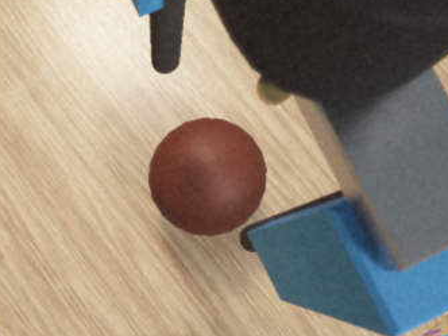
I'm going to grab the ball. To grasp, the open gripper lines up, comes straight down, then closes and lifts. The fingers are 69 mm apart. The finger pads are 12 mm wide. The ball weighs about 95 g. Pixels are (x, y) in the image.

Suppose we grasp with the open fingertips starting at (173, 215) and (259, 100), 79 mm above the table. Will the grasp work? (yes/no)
no
